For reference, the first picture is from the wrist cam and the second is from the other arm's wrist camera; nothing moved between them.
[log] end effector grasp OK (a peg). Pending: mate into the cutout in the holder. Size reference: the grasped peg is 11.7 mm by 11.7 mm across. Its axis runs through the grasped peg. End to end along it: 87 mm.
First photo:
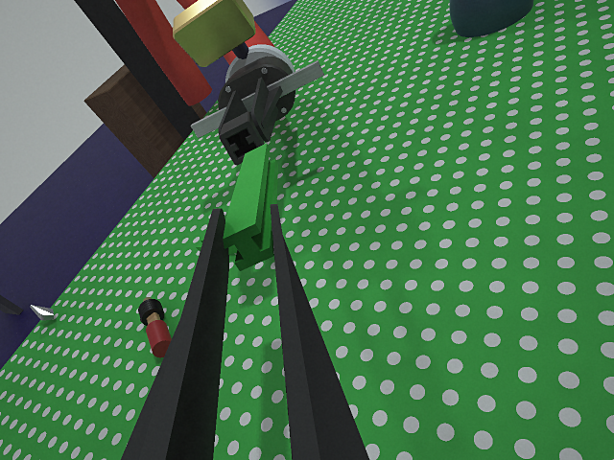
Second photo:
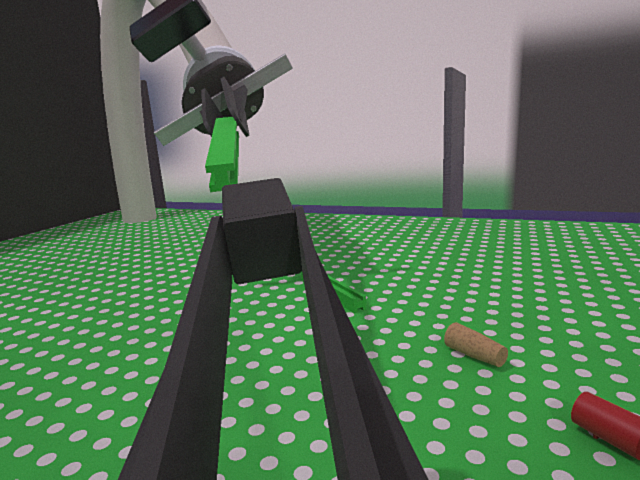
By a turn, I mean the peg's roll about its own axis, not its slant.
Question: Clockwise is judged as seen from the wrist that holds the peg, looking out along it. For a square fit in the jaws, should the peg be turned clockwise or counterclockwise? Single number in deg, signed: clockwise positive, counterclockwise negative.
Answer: 24
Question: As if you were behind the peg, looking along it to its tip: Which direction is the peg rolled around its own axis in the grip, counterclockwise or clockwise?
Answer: counterclockwise
